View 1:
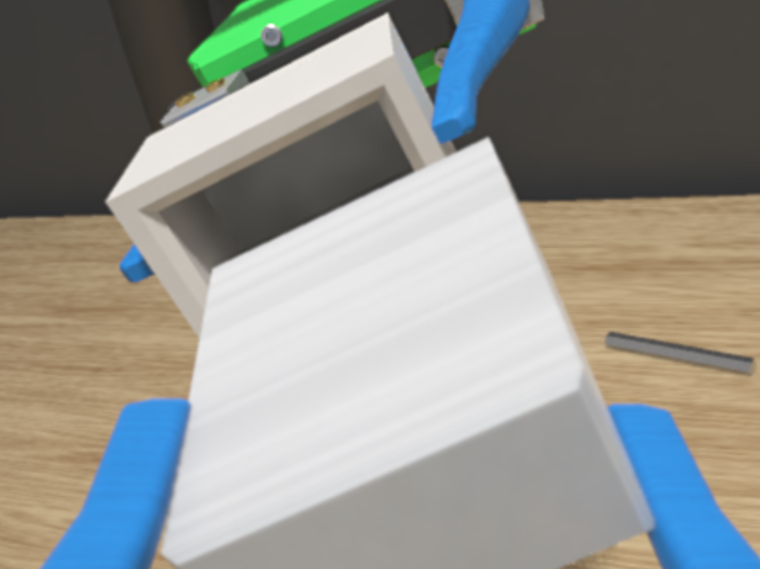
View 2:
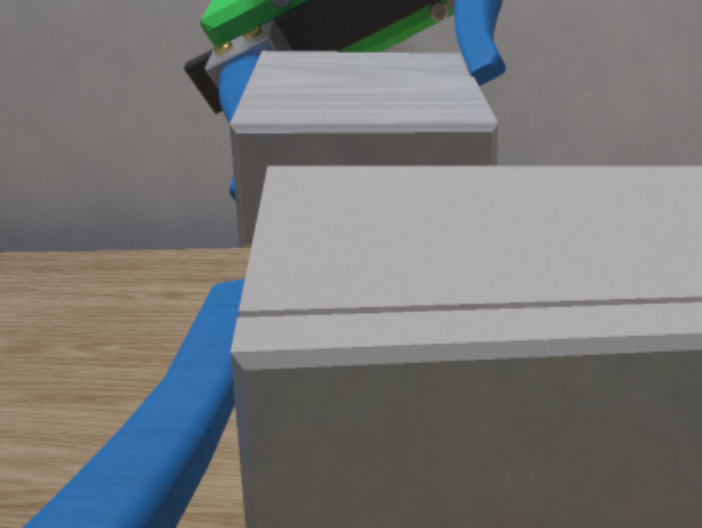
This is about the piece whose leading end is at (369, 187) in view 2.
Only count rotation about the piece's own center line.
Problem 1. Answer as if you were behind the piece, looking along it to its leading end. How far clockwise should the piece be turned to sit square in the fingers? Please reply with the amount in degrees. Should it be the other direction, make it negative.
28.2
